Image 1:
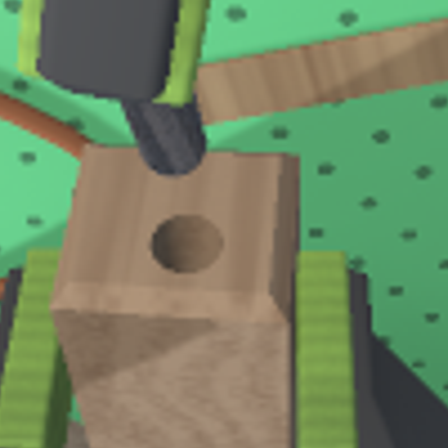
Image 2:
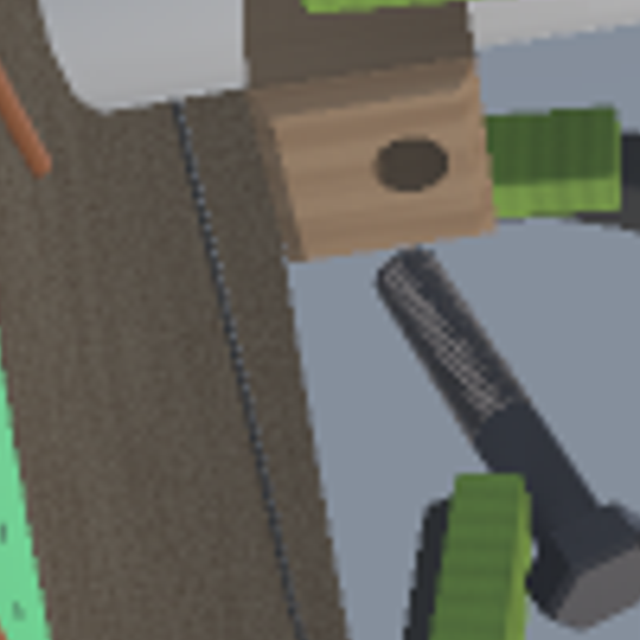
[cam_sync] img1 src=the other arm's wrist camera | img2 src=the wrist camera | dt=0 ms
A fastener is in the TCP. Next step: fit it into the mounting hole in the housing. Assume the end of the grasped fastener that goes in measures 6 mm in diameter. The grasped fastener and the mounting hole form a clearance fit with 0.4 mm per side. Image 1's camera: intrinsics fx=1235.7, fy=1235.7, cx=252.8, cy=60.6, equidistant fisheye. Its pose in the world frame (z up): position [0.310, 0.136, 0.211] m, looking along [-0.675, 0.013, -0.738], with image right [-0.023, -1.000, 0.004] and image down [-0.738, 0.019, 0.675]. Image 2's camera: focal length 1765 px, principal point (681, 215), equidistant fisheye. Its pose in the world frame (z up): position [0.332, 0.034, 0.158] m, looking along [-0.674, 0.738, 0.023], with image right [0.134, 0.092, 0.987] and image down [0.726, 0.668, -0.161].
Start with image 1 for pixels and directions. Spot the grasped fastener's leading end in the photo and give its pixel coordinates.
(174, 146)

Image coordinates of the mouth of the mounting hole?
(186, 243)

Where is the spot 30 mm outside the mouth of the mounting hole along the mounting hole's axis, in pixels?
(161, 11)

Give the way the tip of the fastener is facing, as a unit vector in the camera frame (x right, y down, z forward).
[0.06, 0.42, 0.91]

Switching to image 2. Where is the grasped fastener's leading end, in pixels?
(405, 272)

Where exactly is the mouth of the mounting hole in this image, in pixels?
(410, 165)

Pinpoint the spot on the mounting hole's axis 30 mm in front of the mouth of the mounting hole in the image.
(446, 434)

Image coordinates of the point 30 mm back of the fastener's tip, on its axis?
(573, 533)

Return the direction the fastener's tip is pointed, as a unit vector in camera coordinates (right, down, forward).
[-0.51, -0.63, 0.58]

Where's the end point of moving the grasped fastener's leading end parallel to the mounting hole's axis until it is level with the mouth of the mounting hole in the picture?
(393, 172)

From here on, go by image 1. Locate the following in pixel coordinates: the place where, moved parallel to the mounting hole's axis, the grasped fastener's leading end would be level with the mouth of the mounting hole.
(183, 228)

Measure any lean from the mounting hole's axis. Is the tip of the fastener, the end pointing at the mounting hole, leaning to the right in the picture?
Yes

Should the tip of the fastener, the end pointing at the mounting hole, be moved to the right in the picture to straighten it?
No

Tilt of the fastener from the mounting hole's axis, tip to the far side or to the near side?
Far side

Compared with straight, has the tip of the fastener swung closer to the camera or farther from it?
farther

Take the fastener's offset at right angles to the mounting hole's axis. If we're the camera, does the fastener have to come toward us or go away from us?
toward us
